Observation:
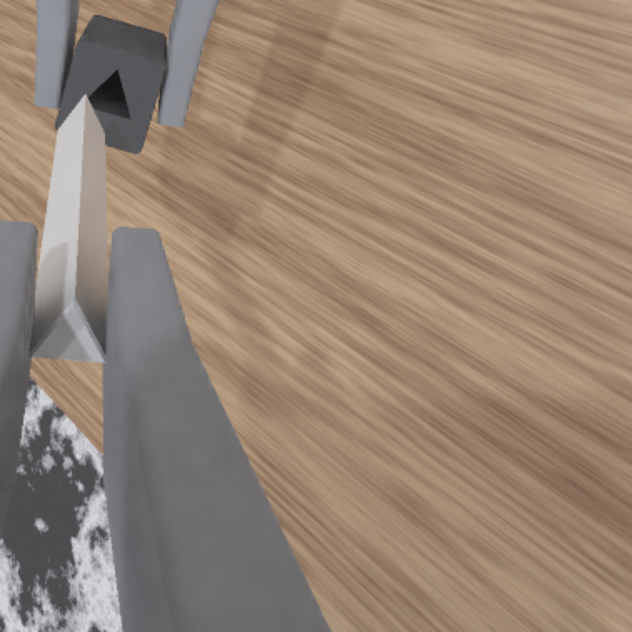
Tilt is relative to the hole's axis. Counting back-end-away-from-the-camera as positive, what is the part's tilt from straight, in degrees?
2 degrees
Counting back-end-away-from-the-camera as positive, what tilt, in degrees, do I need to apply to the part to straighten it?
-2 degrees
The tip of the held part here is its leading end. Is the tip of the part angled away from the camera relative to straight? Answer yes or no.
no
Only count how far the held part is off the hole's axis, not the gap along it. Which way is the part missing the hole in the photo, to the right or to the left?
It's missing it to the left.
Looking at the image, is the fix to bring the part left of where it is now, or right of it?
The fix is to bring it right.
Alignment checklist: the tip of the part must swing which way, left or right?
right
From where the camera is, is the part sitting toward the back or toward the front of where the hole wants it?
back
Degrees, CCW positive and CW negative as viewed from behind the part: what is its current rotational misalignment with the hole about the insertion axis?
9°
